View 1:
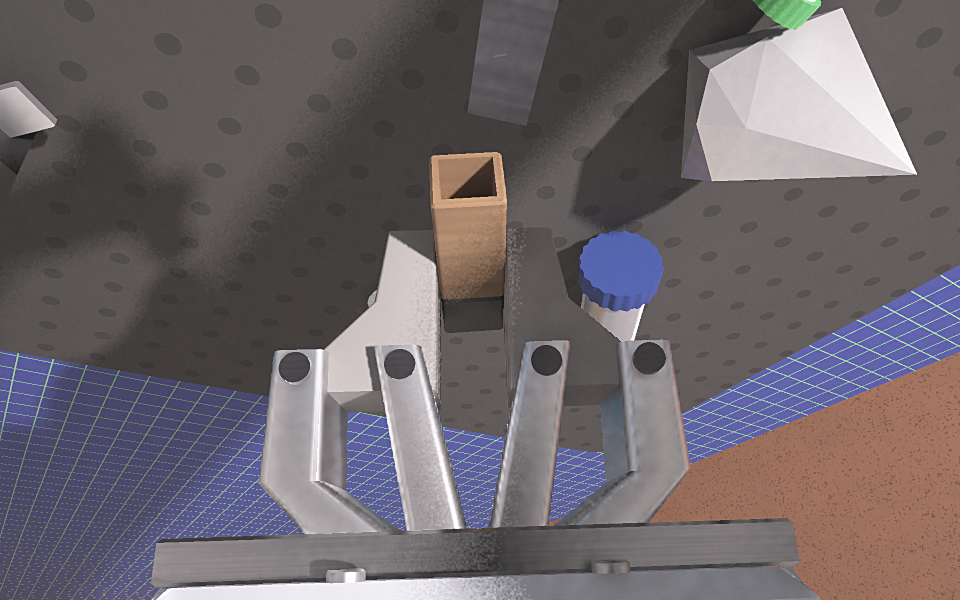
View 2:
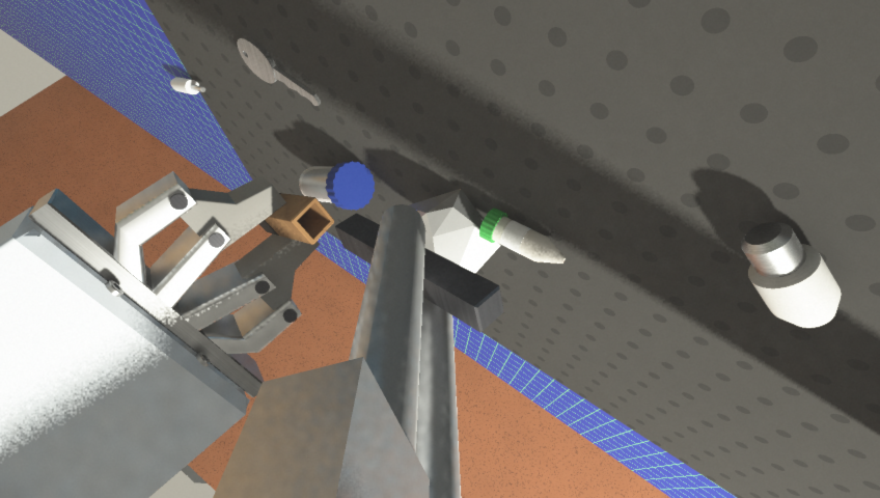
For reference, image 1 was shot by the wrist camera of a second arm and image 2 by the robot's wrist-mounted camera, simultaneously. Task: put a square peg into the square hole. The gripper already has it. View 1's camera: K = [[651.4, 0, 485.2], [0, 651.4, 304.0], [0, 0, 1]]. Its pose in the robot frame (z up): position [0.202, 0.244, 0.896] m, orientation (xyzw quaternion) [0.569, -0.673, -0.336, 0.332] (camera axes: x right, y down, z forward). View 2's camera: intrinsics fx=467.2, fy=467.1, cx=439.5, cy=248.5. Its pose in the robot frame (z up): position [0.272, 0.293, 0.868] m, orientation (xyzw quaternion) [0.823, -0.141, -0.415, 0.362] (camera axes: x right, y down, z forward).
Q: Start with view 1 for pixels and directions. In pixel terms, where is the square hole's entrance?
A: (466, 177)
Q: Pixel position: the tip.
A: (500, 100)
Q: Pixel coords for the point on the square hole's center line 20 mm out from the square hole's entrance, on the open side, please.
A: (461, 55)
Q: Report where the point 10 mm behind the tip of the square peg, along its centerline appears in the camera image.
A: (513, 39)
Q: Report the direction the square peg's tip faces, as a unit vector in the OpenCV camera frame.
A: [-0.13, 0.46, 0.88]
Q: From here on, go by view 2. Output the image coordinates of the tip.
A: (349, 229)
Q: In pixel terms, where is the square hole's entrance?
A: (314, 221)
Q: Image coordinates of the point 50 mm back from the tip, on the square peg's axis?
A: (464, 294)
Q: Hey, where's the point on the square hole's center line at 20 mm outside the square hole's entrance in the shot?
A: (350, 228)
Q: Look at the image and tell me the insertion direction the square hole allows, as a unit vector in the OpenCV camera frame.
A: [-0.69, -0.14, 0.71]
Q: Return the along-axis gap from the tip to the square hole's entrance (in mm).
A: 11 mm
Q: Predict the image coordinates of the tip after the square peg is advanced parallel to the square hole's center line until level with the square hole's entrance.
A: (330, 226)
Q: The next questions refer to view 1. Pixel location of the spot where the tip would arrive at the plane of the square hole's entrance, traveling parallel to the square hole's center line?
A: (499, 161)
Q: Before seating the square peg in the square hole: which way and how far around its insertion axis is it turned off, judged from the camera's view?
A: clockwise 13°
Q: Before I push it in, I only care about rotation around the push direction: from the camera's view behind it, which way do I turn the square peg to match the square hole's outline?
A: Counterclockwise
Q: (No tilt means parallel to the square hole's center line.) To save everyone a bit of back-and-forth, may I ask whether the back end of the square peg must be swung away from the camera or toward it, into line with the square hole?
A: Away
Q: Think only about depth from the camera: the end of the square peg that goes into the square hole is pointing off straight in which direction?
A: Away from the camera
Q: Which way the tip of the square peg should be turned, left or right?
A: It should be turned to the right.
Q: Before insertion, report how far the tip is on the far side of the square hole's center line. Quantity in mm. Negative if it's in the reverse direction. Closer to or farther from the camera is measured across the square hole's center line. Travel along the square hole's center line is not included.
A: 3
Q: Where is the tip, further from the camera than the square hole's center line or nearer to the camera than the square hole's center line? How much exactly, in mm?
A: Further, 3 mm
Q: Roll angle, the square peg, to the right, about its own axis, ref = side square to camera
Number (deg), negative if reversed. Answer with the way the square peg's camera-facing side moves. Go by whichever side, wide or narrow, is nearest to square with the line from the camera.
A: 0
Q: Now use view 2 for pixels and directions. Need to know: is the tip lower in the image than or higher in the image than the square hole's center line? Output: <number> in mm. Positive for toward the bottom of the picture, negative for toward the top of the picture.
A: 1
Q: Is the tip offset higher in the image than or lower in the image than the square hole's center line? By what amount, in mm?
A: Lower, 1 mm
